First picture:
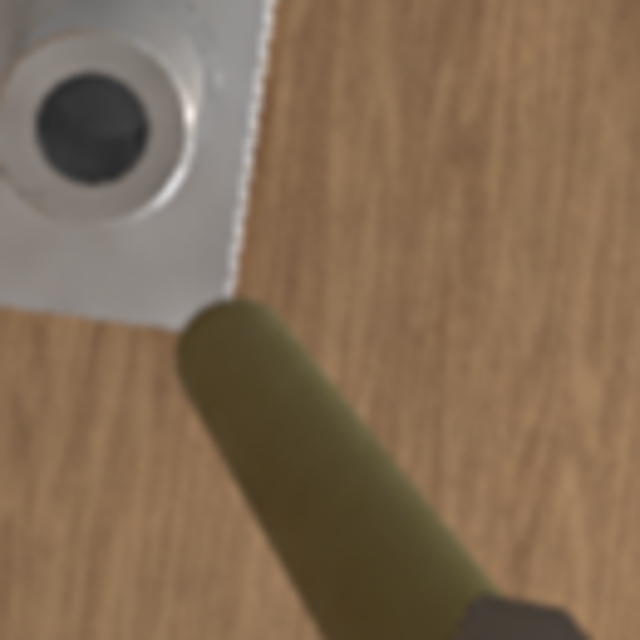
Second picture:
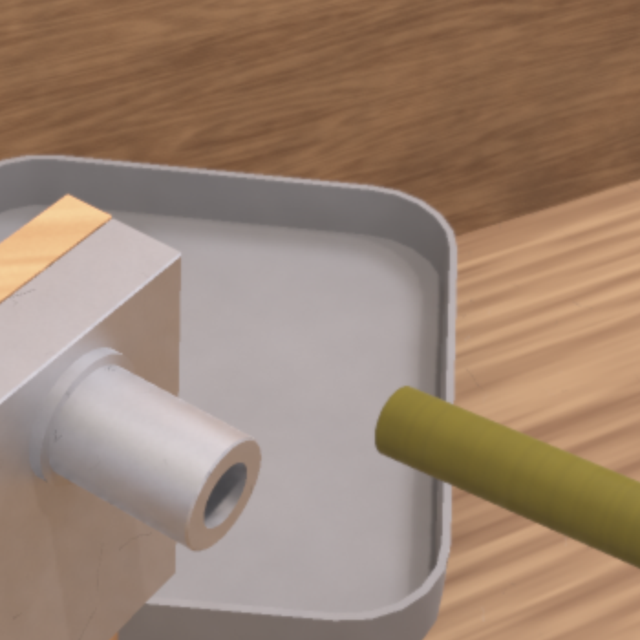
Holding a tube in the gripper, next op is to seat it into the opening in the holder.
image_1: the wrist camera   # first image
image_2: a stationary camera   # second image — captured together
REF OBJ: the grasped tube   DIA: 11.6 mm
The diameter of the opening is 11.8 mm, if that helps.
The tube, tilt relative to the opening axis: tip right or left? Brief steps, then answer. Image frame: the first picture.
Tip at (234, 356)
50 mm back along its center line: (332, 502)
If it were straight, that would be at (220, 535)
The difference has a component of 112.6 px right
At about 13.12 px/mm, that's 112.6 / 13.12 = 8.6 mm
Its tail end leans asin(8.6 / 50) = 10° that way, so its tip points left
So: Left

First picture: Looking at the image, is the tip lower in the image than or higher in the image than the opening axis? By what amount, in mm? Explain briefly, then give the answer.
Tip at (234, 356), opening at (91, 129)
Gap along the axis ≈ 20.9 mm
Pushed straight in, it lands at (238, 301)
Its miss has a component of 173.6 px down in the image
Scale that way ≈ 9.53 px/mm
Offset = 173.6 / 9.53 = 18.2 mm
So: 18.2 mm lower

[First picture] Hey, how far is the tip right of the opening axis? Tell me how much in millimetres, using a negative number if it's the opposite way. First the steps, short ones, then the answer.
Tip at (234, 356), opening at (91, 129)
Gap along the axis ≈ 20.9 mm
Pushed straight in, it lands at (238, 301)
Its miss has a component of 143.0 px right
Scale that way ≈ 9.81 px/mm
Offset = 143.0 / 9.81 = 14.6 mm
So: +14.6

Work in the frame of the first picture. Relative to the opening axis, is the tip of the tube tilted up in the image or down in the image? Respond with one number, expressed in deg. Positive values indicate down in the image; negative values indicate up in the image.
+2
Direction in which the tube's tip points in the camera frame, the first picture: [-0.22, -0.17, 0.96]
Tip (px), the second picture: (396, 420)
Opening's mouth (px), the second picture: (225, 495)
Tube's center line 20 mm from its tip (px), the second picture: (503, 466)
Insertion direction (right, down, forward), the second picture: [-0.84, -0.40, 0.36]
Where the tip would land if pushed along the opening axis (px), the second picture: (287, 364)

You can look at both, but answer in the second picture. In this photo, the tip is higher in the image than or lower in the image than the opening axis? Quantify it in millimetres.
23.1 mm higher
